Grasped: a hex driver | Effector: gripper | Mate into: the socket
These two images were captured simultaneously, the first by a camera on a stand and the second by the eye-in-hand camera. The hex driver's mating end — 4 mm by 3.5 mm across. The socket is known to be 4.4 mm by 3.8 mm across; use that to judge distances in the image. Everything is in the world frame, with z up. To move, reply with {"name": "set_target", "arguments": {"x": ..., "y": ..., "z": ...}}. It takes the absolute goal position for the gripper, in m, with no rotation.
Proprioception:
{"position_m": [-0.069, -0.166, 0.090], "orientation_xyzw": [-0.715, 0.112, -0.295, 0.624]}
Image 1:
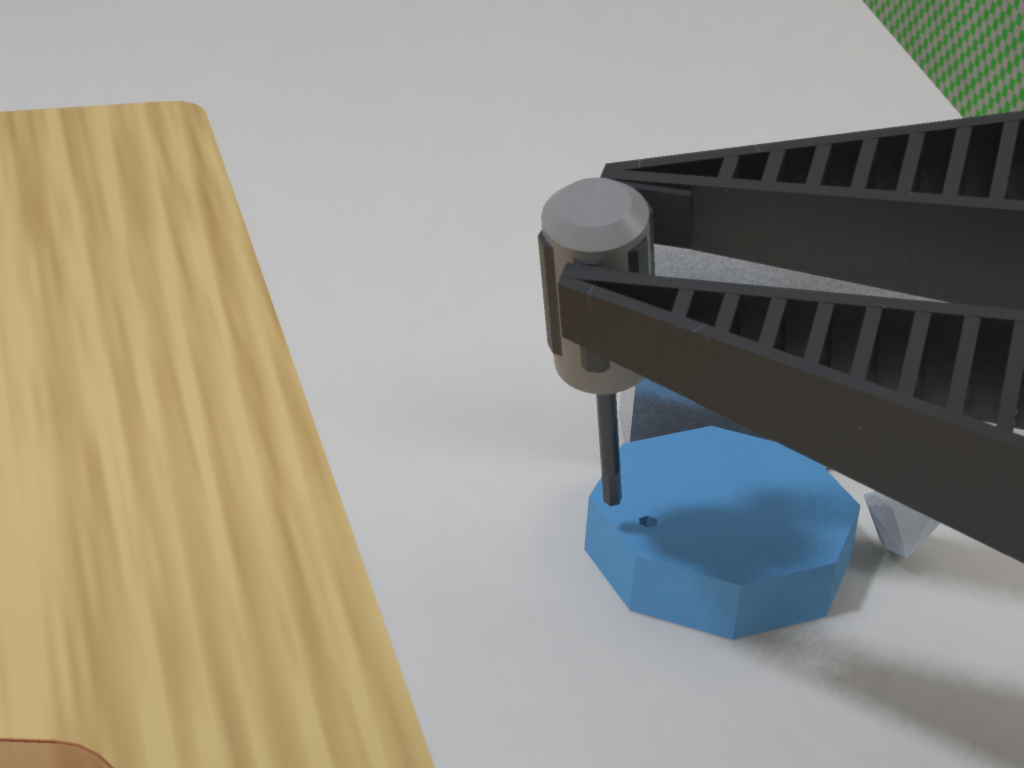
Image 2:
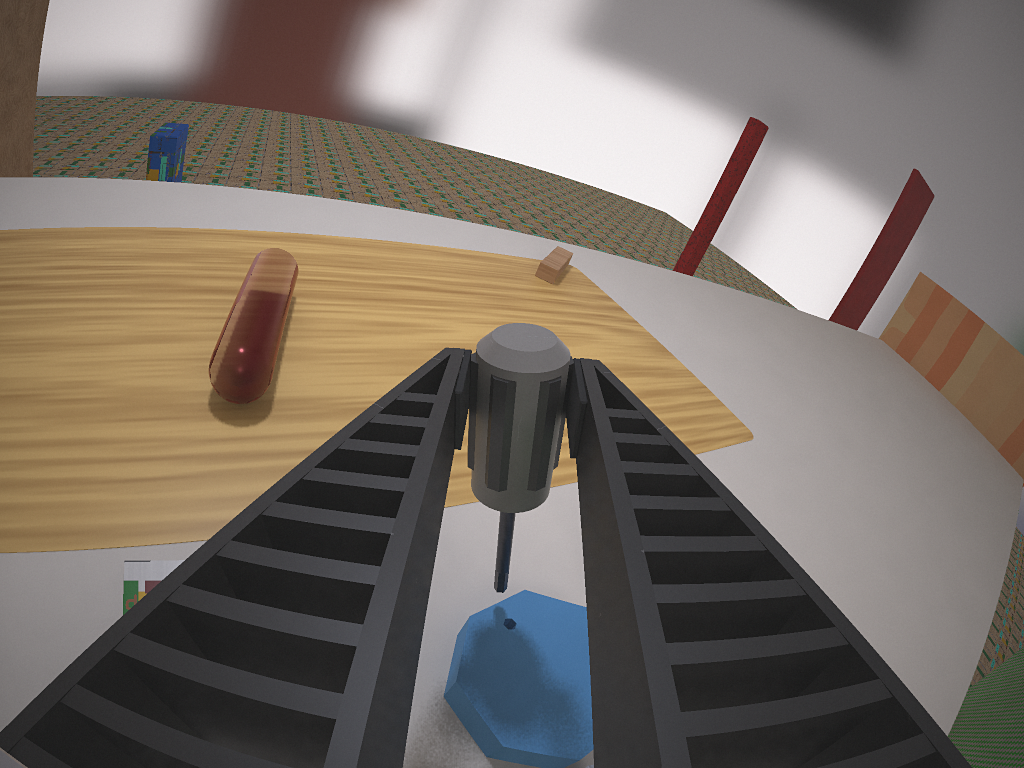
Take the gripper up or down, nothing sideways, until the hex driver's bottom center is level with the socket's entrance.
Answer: {"name": "set_target", "arguments": {"x": -0.069, "y": -0.166, "z": 0.082}}
